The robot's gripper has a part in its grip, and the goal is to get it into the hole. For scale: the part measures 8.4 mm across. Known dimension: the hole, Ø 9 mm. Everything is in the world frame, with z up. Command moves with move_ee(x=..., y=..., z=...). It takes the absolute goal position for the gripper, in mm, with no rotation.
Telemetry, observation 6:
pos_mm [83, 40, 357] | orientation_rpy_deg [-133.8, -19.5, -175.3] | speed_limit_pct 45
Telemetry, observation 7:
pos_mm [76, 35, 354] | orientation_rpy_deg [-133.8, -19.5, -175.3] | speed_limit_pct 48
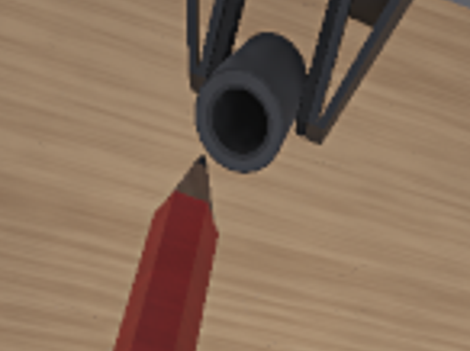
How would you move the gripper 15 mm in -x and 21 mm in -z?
move_ee(x=61, y=35, z=333)
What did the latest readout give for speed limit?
48%
